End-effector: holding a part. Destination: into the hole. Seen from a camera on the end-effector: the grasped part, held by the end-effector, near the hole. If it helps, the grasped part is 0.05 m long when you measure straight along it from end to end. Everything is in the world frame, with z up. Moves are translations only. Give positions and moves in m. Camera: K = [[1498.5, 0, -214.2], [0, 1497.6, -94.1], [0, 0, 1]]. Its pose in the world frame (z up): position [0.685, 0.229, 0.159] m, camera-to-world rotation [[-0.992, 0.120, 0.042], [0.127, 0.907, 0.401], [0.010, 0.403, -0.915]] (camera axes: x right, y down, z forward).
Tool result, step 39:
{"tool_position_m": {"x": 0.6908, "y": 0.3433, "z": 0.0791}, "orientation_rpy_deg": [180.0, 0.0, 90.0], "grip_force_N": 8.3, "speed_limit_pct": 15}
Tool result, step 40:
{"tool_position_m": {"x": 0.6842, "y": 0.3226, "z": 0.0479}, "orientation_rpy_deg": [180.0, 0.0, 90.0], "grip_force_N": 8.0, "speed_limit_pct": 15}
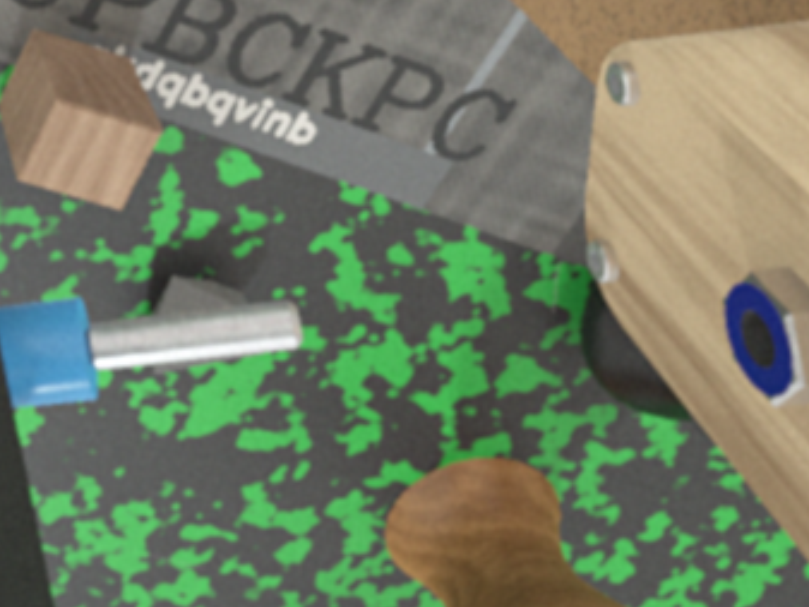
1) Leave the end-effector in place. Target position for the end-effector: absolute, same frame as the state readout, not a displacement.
{"x": 0.6842, "y": 0.3226, "z": 0.0479}

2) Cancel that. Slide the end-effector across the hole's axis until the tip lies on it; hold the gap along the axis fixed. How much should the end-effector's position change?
{"x": 0.0000, "y": 0.0048, "z": 0.0025}

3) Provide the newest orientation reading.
[180.0, 0.0, 90.0]
